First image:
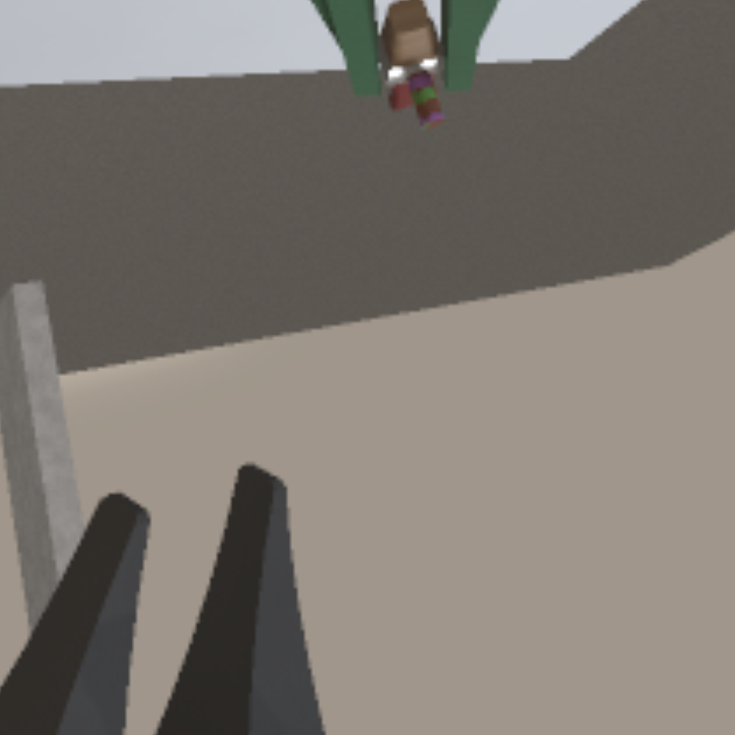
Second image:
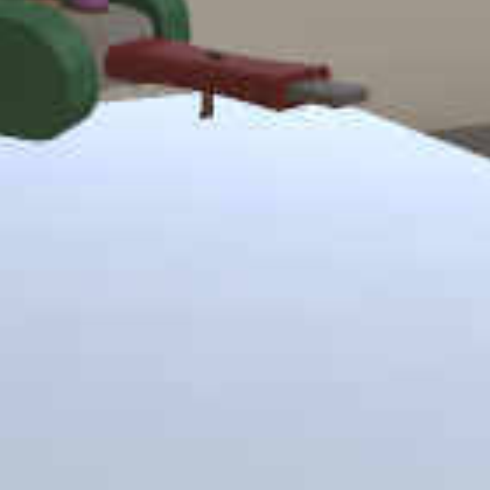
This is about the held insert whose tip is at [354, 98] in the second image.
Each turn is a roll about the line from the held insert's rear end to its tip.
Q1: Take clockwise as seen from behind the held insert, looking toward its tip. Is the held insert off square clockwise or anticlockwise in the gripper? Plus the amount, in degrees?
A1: 14 degrees anticlockwise
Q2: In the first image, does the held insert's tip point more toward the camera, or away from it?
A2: Away
